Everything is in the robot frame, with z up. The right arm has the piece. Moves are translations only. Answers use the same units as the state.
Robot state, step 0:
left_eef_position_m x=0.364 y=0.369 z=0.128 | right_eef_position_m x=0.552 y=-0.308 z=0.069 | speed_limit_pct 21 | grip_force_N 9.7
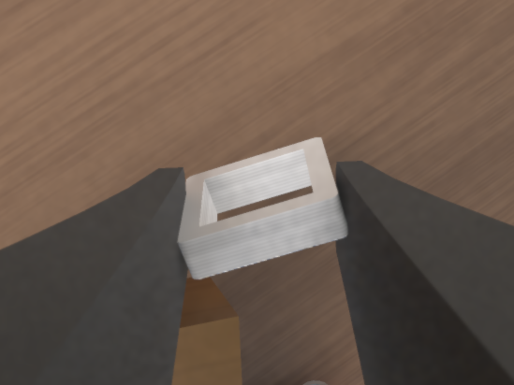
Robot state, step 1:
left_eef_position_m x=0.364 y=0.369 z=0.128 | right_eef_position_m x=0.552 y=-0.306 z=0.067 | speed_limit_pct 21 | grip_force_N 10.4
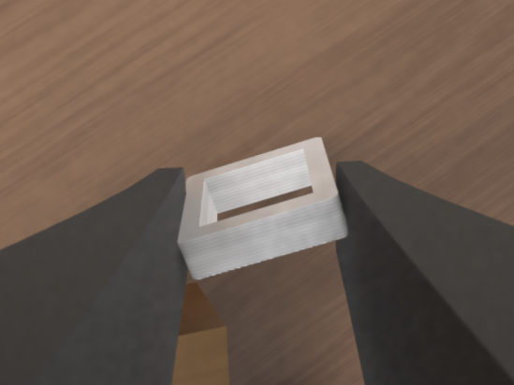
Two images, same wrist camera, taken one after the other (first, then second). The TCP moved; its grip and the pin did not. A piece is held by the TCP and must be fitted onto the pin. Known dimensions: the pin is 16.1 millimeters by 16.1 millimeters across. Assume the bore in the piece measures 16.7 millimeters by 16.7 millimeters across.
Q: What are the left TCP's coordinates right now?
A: x=0.364 y=0.369 z=0.128
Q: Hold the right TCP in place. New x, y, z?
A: x=0.552 y=-0.306 z=0.067
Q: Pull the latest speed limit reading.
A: 21%
